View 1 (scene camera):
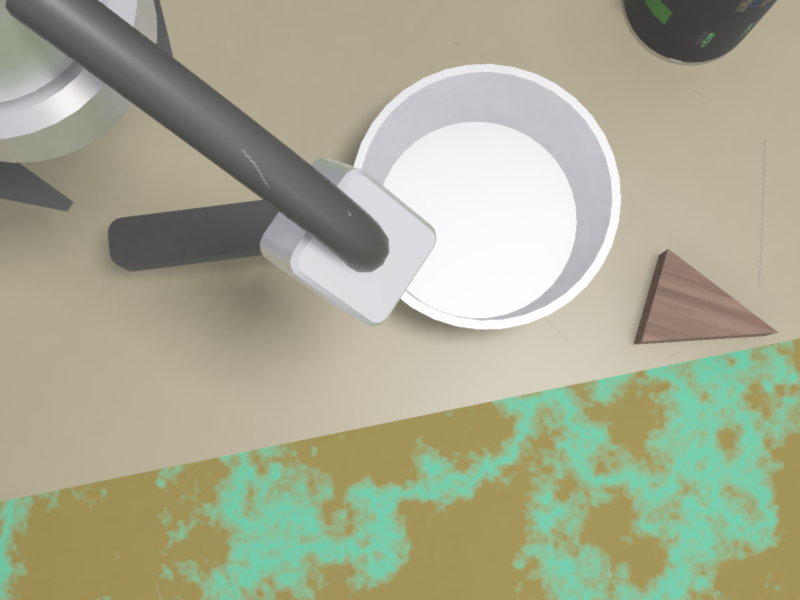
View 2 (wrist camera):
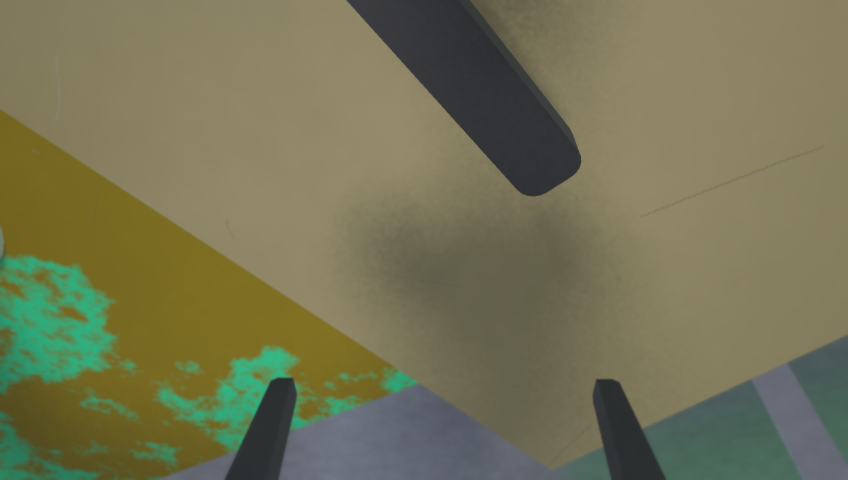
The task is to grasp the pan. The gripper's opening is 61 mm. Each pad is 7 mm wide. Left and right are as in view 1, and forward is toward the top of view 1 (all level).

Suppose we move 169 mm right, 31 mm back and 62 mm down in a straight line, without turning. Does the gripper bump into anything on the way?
No.
